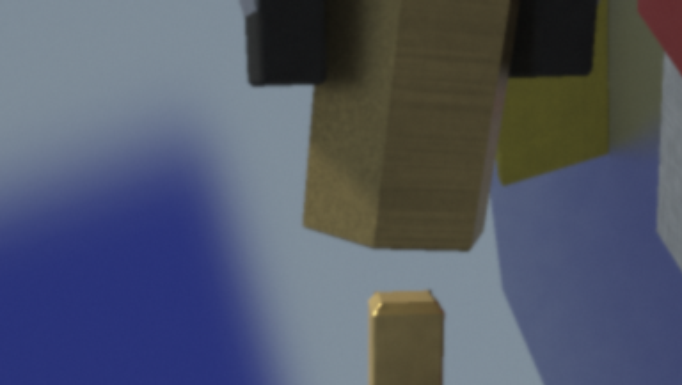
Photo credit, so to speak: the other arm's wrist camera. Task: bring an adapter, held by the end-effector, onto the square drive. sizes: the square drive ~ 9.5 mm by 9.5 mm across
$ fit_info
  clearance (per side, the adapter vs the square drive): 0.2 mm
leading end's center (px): (394, 230)
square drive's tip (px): (405, 296)
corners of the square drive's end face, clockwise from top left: (374, 291), (430, 289), (438, 302), (378, 303)
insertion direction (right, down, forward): [0.03, 0.94, 0.35]
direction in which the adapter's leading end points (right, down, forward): [-0.08, 0.91, 0.41]
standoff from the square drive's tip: 10.8 mm
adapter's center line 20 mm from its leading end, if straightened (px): (395, 47)
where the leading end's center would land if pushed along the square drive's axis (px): (394, 320)
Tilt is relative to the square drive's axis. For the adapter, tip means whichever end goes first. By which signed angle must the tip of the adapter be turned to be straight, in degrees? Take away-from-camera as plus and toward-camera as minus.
-3°
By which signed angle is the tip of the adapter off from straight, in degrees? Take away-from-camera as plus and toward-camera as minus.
+3°
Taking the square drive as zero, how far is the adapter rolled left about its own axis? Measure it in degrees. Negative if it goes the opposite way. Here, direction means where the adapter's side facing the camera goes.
-13
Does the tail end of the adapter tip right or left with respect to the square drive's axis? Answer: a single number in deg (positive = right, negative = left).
7
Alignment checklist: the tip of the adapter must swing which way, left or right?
right
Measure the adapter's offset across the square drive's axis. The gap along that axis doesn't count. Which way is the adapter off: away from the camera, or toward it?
toward
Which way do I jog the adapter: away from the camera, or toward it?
away
